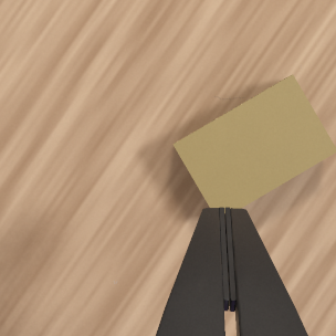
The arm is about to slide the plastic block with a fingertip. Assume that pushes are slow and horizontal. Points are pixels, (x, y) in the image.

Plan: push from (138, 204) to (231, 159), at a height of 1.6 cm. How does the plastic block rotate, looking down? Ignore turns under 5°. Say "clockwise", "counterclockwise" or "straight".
straight

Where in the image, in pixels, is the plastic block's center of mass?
(252, 147)

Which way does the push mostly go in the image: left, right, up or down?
right
